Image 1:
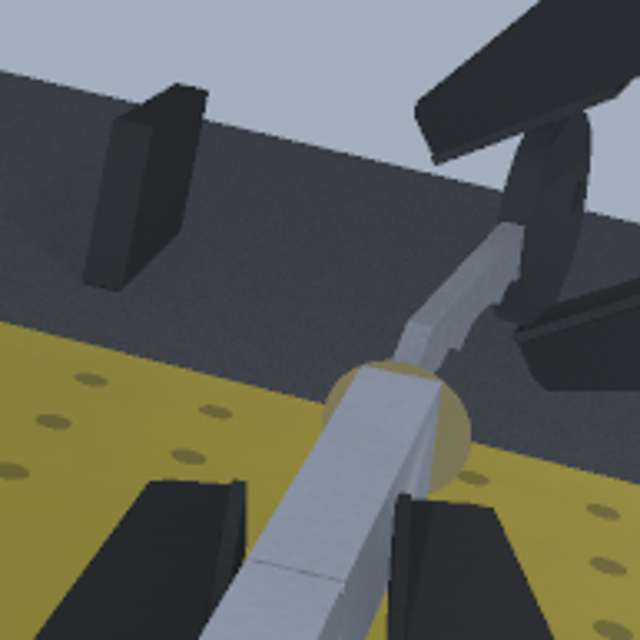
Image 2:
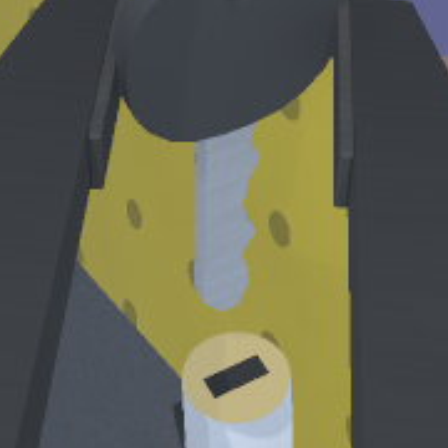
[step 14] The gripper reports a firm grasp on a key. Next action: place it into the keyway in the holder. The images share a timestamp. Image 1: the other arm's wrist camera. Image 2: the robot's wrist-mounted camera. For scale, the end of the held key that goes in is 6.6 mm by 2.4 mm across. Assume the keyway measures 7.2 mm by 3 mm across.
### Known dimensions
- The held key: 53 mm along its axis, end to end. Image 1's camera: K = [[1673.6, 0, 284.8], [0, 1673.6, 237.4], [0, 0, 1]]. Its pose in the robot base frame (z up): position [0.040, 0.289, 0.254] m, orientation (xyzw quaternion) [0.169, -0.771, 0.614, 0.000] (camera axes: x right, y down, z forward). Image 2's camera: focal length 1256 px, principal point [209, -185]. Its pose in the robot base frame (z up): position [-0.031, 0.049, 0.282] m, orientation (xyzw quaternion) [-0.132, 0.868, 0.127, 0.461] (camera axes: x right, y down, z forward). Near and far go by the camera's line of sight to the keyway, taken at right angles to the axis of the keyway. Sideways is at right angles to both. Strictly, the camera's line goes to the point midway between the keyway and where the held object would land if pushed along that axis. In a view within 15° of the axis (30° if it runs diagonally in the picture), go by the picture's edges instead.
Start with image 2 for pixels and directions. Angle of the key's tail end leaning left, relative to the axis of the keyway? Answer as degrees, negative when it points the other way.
-2
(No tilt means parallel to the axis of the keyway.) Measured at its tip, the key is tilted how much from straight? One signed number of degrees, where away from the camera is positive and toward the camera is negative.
+8°
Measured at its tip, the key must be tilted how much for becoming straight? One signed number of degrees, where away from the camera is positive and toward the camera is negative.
-8°
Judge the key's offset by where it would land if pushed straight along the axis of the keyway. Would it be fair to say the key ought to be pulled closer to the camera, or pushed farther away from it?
pulled
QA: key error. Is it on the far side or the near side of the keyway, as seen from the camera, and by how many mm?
Far side, 1 mm
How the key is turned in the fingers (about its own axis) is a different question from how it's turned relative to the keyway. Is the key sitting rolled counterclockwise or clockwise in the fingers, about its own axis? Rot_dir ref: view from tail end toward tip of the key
counterclockwise
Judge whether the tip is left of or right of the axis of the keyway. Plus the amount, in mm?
1 mm left
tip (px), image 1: [405, 370]
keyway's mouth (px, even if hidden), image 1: [396, 430]
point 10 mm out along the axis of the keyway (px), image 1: [422, 378]
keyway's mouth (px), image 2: [236, 376]
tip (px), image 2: [225, 300]
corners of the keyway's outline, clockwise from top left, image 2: [202, 379], [256, 354], [269, 373], [214, 399]
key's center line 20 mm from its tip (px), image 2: [228, 180]
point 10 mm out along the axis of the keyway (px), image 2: [233, 312]
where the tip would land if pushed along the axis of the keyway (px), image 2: [228, 365]
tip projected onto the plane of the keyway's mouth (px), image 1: [376, 424]
